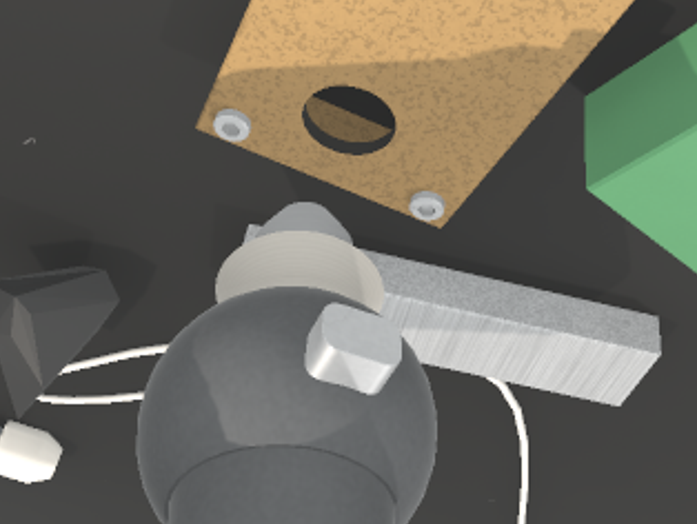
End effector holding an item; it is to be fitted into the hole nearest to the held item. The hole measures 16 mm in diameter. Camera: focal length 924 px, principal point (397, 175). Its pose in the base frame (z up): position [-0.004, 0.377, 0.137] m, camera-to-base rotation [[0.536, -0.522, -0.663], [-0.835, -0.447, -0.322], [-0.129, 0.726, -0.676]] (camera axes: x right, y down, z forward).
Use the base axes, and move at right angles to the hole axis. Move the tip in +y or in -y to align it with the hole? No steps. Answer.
-y
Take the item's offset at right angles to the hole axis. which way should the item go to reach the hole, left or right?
right
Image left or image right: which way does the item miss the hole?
Image left
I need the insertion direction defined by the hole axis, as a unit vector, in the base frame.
[0.00, 0.00, -1.00]
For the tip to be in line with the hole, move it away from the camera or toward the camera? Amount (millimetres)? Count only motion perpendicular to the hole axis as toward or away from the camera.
away, 4.1 mm
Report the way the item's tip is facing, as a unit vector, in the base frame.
[-0.23, 0.04, -0.97]
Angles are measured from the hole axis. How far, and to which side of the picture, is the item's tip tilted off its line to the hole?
7° to the left
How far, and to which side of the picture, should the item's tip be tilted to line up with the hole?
7° to the right
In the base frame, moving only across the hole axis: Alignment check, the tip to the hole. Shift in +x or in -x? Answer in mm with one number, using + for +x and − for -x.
-2.9
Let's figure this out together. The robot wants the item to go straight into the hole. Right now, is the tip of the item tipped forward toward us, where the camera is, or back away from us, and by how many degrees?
Back away from us, 12 degrees.
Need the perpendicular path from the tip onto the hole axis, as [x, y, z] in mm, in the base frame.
[-2.9, -3.9, 0.0]
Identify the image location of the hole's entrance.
(348, 121)
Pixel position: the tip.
(305, 225)
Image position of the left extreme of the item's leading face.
(276, 220)
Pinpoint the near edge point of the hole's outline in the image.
(357, 87)
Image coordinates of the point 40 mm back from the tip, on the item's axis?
(287, 459)
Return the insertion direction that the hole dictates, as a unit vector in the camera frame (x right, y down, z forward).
[0.13, -0.73, 0.68]
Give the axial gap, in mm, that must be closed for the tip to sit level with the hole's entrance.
26.8 mm
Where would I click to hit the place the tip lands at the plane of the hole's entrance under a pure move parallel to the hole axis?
(337, 100)
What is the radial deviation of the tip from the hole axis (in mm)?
4.9 mm
